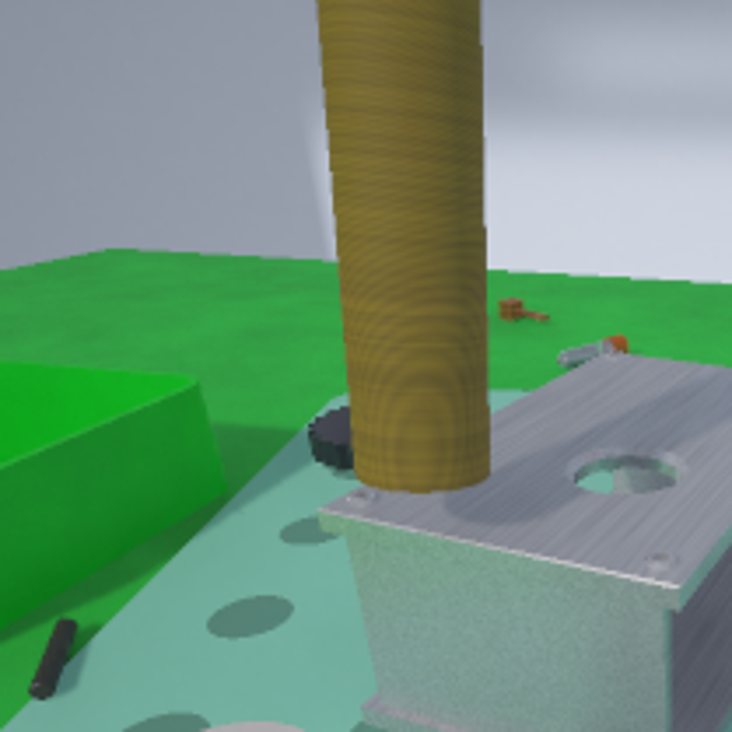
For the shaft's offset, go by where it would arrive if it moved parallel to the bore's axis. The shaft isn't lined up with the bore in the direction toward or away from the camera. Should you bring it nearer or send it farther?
Farther
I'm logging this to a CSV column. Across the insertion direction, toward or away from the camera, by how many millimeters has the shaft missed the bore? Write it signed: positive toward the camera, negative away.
22.3
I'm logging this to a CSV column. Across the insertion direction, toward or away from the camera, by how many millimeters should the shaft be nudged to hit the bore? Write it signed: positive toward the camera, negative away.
-22.3
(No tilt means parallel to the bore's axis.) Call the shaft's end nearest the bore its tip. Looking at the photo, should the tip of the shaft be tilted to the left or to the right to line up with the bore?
To the right.
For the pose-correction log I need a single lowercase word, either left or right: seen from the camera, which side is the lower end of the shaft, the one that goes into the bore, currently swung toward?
left
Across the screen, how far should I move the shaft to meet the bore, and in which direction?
36.4 mm to the right
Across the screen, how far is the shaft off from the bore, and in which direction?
36.4 mm to the left
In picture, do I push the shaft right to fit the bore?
Yes
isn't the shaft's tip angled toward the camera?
yes
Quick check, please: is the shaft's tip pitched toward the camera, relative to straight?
Yes
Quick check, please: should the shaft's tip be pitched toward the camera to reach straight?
No
